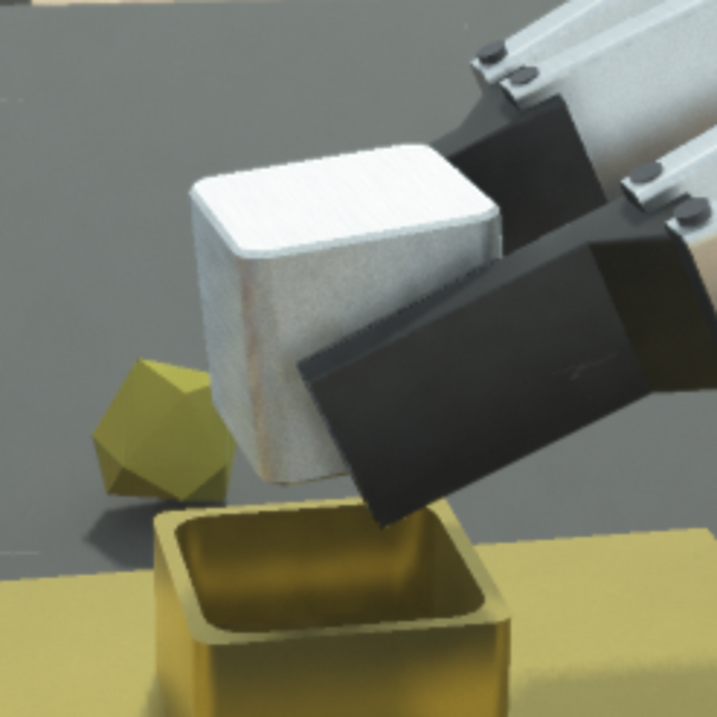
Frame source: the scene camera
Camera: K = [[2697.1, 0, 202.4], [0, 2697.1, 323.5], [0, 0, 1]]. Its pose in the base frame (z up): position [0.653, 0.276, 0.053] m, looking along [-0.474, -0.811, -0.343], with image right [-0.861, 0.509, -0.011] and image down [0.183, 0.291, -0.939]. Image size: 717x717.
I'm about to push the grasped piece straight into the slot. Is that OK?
No. Tilt the grasped piece's tail end 5 deg to the right, pivoting on its leading end. Turn it 4 deg clockwise, as seen from its tail end. Shift the grasped piece 4.6 mm to the left and 1.5 mm toward the viewer. Then guide it straight in.

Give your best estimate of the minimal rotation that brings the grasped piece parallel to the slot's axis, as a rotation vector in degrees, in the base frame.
[-2, -5, 0]

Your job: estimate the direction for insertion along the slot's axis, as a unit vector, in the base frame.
[0.00, 0.00, -1.00]

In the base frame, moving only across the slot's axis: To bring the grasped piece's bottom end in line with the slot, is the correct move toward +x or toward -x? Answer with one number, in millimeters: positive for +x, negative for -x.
+4.6
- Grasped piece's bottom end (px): [359, 420]
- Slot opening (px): [325, 564]
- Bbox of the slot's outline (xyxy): [168, 499, 495, 636]
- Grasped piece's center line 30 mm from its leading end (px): [340, 213]
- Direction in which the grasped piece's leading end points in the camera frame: [0.10, 0.93, 0.35]
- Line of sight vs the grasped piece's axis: 67 deg
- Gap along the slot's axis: 21.0 mm
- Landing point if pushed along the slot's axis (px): [358, 560]
